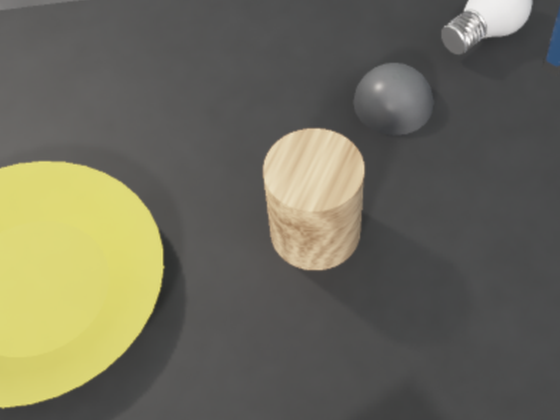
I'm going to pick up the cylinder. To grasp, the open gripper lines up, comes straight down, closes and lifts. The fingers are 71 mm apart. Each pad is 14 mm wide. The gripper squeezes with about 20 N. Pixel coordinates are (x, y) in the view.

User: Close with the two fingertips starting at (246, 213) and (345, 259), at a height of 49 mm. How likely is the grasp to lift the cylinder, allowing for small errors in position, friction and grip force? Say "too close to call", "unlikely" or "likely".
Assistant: unlikely
